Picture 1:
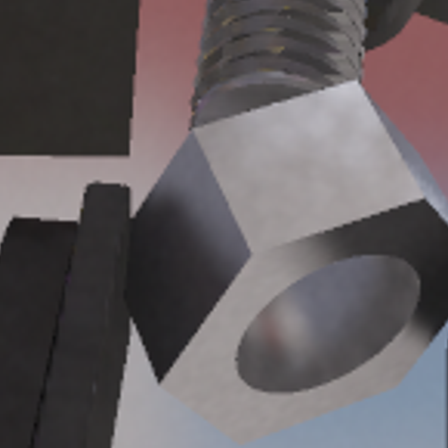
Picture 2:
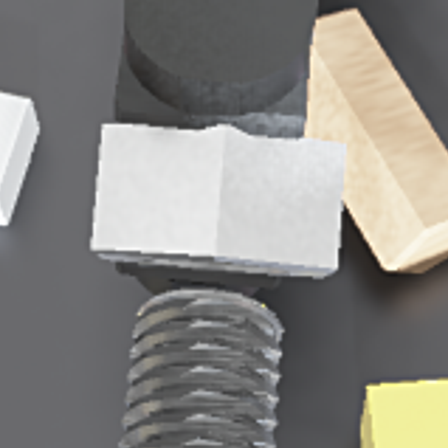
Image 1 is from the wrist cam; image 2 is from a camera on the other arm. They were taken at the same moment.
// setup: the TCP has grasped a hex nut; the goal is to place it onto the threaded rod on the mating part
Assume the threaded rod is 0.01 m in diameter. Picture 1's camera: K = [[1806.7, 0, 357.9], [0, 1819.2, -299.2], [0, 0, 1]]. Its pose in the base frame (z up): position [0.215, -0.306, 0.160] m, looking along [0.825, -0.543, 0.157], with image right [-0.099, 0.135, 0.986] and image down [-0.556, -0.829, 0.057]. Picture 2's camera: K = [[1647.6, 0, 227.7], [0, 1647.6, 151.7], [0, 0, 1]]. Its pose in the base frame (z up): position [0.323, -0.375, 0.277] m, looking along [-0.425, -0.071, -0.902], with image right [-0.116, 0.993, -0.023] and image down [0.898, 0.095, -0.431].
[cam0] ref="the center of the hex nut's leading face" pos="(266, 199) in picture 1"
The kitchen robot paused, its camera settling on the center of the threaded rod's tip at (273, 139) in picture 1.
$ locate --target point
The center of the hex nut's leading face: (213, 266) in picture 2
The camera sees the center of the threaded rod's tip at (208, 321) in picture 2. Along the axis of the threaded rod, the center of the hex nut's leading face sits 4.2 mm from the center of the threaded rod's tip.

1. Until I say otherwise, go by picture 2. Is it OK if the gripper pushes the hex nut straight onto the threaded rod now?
Not yet. Swing the hex nut's rear end 27° farther from the camera, pivoting on its leading end. Then slide it straight on.
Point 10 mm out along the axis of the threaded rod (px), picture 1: (257, 288)
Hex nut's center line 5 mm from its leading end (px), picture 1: (302, 271)
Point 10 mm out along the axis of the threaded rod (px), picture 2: (220, 193)
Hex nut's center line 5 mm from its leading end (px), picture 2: (219, 192)
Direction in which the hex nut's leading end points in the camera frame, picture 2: [-0.08, 0.99, -0.11]
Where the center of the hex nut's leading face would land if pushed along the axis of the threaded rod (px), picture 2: (208, 321)
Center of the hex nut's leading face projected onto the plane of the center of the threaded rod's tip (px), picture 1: (272, 139)
